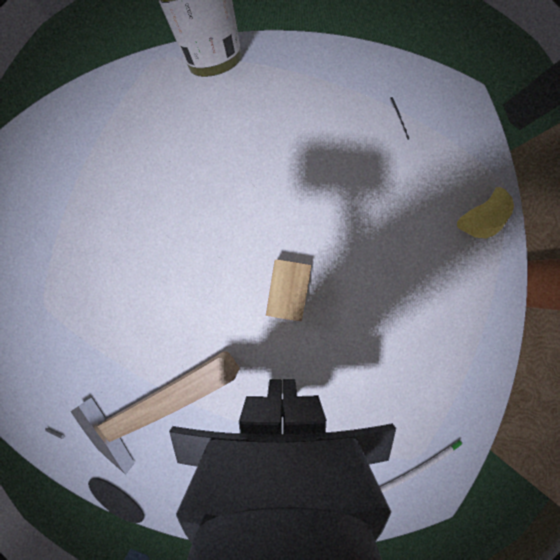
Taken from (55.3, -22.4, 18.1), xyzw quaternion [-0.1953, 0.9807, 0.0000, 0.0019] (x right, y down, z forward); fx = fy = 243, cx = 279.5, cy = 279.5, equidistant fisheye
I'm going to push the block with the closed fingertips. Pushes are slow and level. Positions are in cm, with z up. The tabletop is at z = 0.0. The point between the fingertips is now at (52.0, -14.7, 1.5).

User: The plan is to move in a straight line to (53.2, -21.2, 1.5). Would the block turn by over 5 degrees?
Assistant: Yes

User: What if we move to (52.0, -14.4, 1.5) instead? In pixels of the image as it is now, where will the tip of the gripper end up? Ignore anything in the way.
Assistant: (280, 396)
